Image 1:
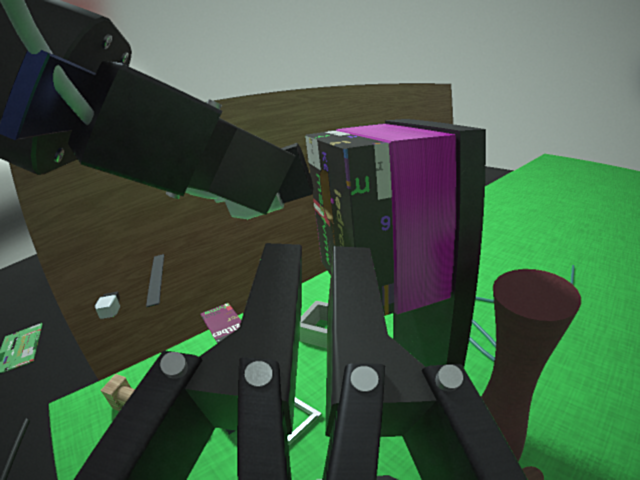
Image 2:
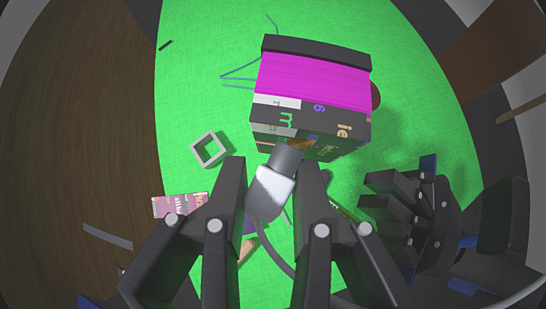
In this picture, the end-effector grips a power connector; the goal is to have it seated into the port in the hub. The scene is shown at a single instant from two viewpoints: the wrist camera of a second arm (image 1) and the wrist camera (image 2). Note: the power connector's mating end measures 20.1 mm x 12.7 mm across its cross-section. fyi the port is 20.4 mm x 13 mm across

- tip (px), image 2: (290, 146)
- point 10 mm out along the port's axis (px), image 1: (301, 199)
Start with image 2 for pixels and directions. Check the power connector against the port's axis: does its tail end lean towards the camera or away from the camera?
away
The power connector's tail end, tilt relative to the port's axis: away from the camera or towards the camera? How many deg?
away, 10.5°
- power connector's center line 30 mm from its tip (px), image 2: (262, 203)
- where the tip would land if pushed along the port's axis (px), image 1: (319, 164)
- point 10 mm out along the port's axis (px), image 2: (297, 162)
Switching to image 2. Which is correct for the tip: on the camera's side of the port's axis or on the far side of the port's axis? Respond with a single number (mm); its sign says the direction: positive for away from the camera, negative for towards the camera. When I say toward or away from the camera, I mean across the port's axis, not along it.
-11.7
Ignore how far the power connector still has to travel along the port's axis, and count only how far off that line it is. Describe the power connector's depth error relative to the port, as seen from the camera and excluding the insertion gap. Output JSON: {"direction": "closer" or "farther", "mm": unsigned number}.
{"direction": "closer", "mm": 11.7}
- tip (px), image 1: (305, 166)
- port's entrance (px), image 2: (300, 143)
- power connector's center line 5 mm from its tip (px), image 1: (293, 170)
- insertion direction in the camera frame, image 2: [0.15, -0.97, 0.20]
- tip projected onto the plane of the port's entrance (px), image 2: (291, 135)
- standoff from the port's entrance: 5.5 mm
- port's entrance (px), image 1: (326, 194)
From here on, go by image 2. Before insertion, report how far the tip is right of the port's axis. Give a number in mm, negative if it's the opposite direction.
-4.8
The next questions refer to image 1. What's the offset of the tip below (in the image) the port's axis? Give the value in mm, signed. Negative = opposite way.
-12.3
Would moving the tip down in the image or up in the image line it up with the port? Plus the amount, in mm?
down, 12.3 mm
